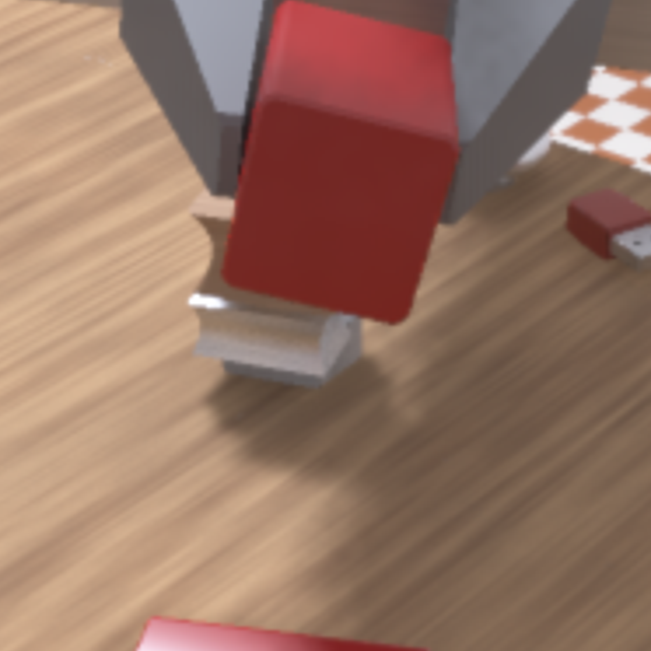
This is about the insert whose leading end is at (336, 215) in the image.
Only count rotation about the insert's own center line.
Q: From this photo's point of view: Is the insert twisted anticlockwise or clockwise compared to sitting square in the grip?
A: clockwise
